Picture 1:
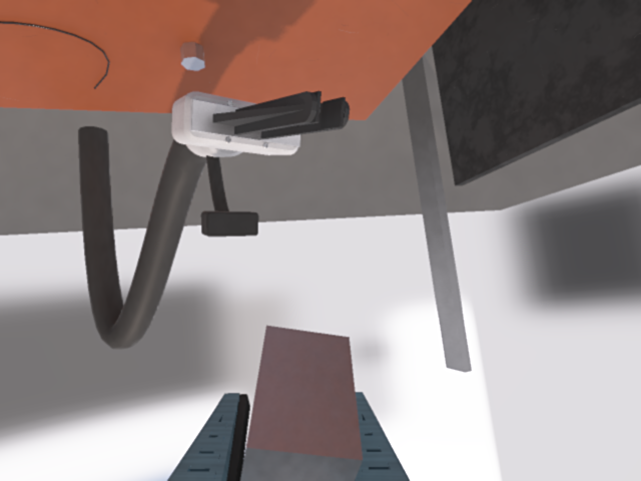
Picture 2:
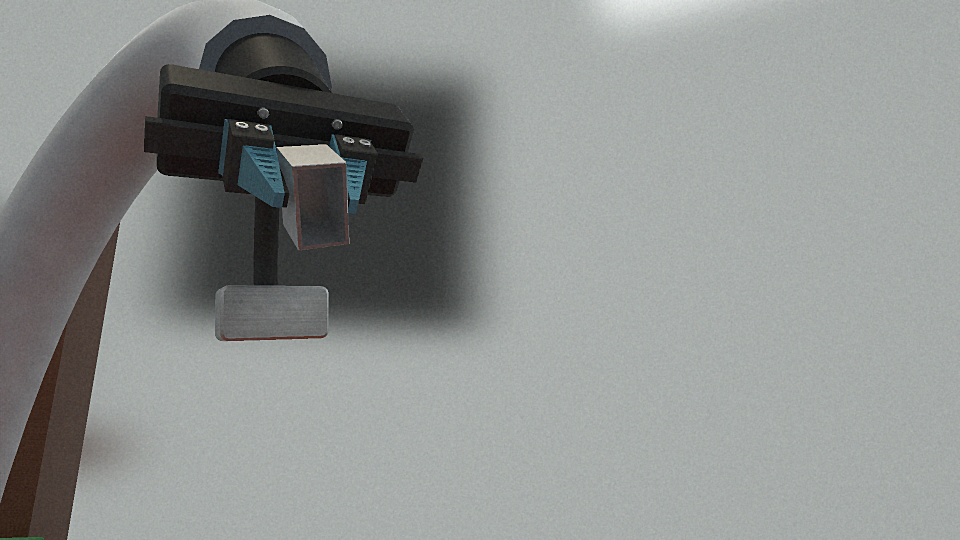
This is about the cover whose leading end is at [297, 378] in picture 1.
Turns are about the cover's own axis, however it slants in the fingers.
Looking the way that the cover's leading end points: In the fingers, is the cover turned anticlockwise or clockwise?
Clockwise

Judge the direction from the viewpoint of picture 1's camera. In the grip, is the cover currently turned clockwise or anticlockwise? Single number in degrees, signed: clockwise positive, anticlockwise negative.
11

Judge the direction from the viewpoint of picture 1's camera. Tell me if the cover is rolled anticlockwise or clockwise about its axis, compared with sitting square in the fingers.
Clockwise

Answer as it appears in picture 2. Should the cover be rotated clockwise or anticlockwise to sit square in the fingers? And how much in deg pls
Clockwise, 11 deg
